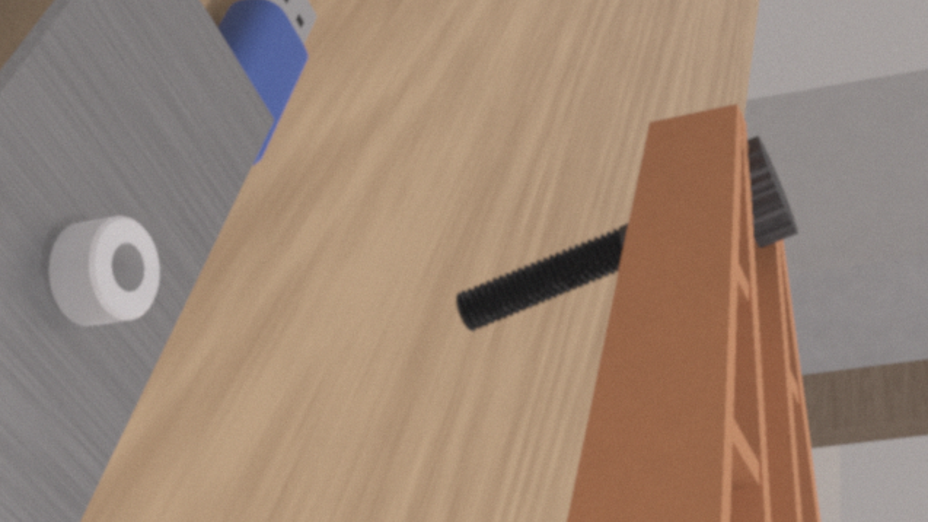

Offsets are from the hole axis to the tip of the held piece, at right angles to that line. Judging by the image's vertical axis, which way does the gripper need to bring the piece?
Up

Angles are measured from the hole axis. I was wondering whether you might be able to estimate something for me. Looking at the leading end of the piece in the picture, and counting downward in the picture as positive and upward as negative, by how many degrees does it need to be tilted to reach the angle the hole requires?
-13°

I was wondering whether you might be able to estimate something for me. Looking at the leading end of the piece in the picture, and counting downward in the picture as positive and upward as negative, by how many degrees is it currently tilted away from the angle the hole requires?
+13°

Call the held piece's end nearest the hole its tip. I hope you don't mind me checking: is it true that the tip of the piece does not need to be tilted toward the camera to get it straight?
Yes

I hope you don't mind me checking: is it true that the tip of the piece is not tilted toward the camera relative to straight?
No

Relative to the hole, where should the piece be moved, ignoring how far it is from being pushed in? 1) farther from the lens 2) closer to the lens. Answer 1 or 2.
1

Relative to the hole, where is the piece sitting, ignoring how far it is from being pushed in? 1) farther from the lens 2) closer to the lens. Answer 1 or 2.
2

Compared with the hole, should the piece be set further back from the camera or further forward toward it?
Further back
